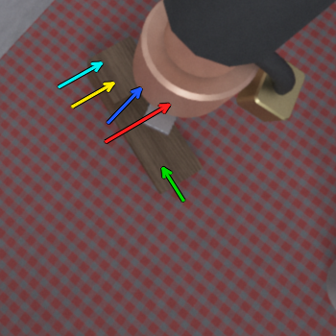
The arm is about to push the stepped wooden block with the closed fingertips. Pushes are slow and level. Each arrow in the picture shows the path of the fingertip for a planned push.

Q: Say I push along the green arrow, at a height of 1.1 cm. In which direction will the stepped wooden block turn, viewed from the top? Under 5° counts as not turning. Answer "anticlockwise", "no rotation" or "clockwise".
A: no rotation
